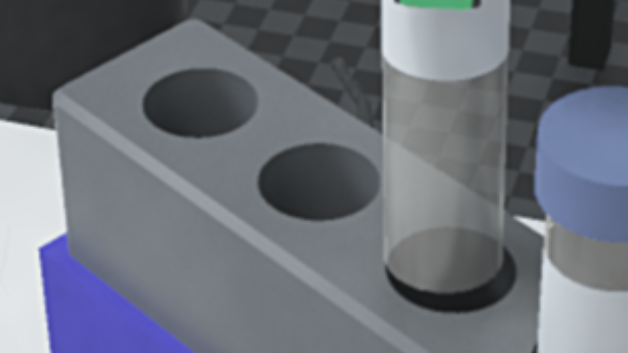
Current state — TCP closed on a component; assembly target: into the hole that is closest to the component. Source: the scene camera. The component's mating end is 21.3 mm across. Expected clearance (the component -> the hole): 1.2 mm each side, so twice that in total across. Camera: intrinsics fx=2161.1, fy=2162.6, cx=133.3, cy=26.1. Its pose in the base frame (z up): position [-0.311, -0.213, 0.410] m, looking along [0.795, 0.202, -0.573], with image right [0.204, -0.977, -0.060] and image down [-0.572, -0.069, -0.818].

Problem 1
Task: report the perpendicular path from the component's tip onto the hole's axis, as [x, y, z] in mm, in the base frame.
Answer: [1.0, -1.4, 0.0]
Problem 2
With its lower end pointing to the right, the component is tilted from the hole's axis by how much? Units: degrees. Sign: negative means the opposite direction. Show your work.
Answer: Lower end at (443, 260)
30 mm back along its center line: (444, 121)
If it were straight, that would be at (446, 129)
The difference has a component of 2.7 px to the left
At about 5.81 px/mm, that's 2.7 / 5.81 = 0.5 mm
Its top leans asin(0.5 / 30) = 1° that way, so its lower end points to the right
So: 1
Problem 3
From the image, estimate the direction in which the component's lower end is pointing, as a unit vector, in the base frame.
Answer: [-0.08, -0.02, -1.00]
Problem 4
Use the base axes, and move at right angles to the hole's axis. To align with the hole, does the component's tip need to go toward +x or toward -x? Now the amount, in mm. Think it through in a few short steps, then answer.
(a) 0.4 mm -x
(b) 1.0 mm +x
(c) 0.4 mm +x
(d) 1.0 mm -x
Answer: Move to the right ≈ 1.5 mm, along [0.07, -1.00, 0.00]
Move further from the camera ≈ 0.9 mm, along [1.00, 0.07, 0.00]
x: 1.5 × 0.07 + 0.9 × 1.0 = 1.0 mm
So: b
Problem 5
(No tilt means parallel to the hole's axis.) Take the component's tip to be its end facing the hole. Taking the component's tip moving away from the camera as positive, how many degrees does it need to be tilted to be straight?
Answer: 4°
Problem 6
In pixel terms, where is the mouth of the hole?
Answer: (451, 269)
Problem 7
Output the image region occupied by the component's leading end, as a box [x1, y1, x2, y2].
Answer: [390, 229, 496, 292]
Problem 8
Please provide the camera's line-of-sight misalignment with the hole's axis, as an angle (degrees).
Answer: 49
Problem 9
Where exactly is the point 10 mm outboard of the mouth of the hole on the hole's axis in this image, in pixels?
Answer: (452, 227)
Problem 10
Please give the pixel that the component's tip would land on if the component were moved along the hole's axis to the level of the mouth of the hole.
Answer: (442, 272)
